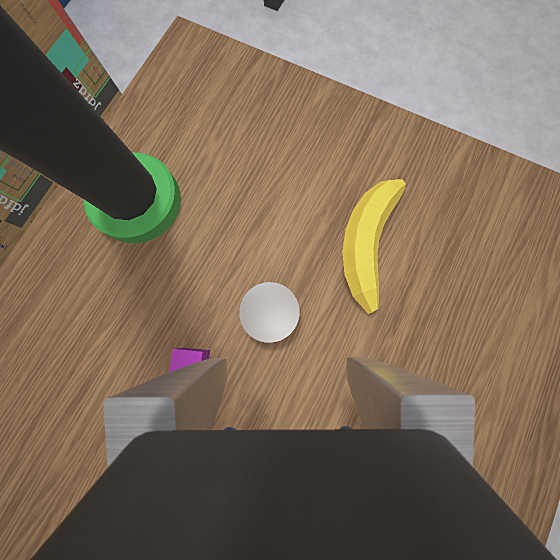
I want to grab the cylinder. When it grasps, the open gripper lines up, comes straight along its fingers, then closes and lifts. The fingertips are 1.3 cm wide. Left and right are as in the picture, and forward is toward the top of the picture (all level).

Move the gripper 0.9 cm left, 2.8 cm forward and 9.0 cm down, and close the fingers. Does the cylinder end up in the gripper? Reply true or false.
true

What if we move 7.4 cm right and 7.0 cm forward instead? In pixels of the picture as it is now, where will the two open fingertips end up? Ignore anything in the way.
(348, 252) and (461, 251)

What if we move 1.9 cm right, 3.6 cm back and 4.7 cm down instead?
(264, 413) and (361, 413)
